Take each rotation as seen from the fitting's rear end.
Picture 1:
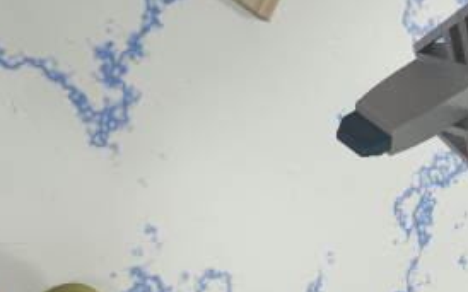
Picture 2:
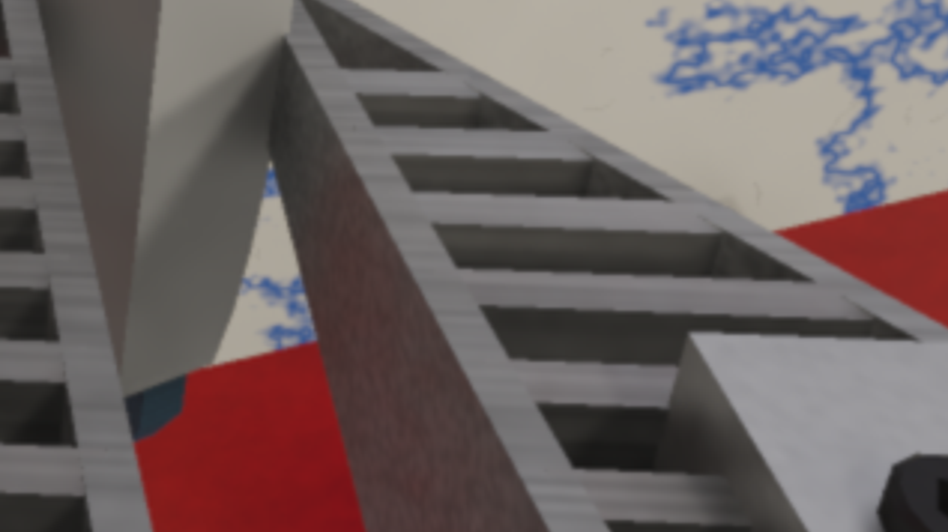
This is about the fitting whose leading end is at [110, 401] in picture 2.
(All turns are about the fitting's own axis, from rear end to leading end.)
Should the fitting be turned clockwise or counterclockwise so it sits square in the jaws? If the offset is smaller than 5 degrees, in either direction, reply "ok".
clockwise
